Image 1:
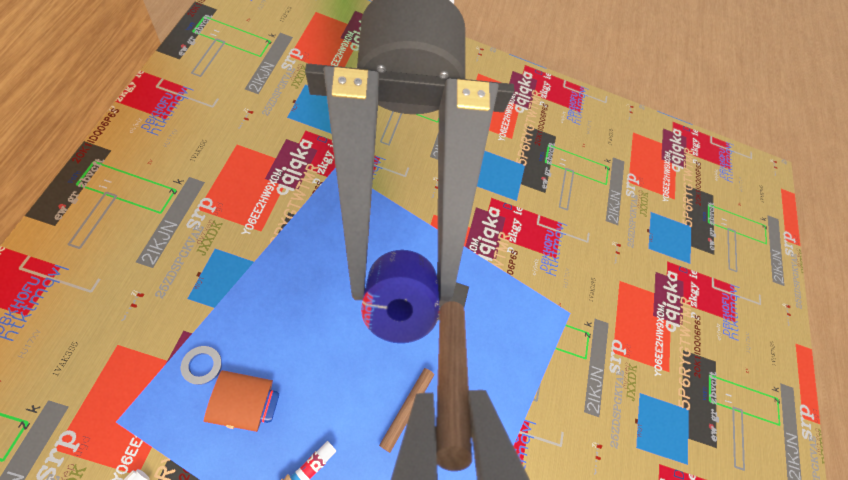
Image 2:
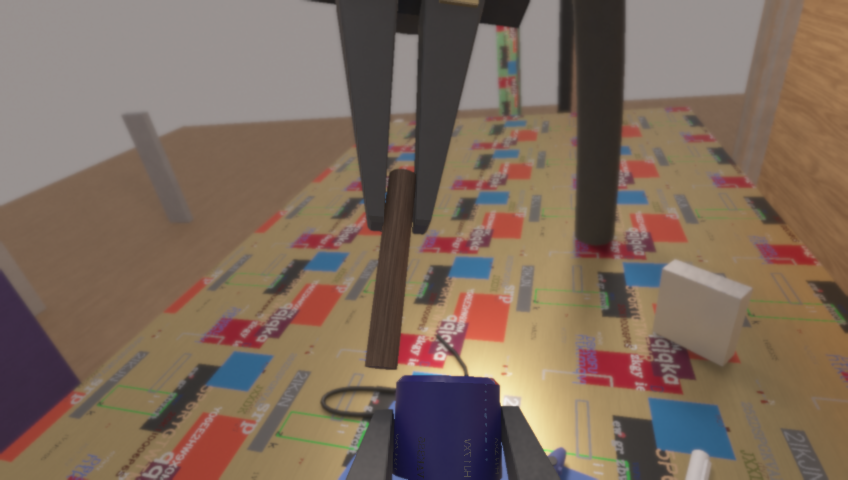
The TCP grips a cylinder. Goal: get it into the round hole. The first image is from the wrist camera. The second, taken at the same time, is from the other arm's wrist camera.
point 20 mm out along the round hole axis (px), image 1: [397, 337]
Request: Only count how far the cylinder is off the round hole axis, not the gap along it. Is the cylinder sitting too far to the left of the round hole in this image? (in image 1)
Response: No
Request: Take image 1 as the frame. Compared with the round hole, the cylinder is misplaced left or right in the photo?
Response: Right
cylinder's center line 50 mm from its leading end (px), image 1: [453, 397]
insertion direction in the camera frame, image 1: [-0.01, -0.41, 0.91]
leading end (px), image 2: [380, 367]
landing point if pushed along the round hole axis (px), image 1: [451, 309]
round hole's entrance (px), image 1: [399, 310]
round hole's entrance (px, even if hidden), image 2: [449, 376]
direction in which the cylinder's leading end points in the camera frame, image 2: [-0.08, 0.93, -0.36]
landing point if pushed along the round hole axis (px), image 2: [380, 374]
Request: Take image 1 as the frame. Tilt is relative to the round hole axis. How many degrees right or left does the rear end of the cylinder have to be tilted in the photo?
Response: 3° right.
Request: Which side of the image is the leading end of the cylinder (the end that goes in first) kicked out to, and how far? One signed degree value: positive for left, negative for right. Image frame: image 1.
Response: -3°
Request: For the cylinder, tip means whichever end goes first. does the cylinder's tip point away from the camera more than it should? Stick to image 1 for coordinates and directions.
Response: no
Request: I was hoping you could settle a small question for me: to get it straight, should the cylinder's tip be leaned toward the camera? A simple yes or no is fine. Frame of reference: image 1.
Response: No
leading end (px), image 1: [452, 311]
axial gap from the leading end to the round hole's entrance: 2.1 mm
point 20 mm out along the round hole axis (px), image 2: [449, 317]
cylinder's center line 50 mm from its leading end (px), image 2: [396, 231]
